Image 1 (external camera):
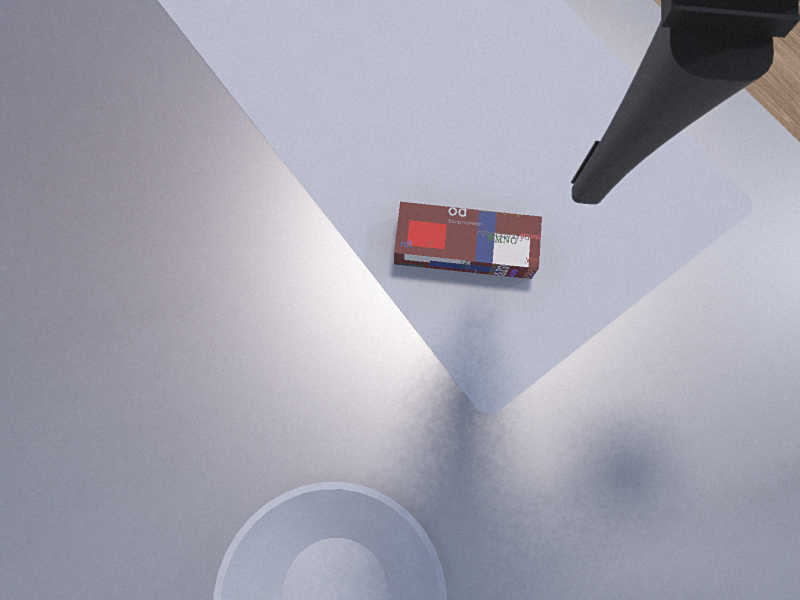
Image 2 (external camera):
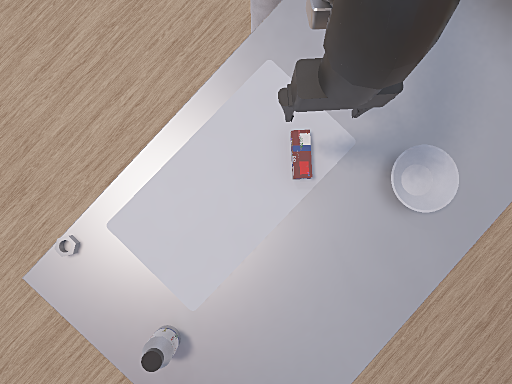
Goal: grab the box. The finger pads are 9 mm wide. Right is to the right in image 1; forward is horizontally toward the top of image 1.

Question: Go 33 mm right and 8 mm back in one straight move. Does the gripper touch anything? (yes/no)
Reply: no
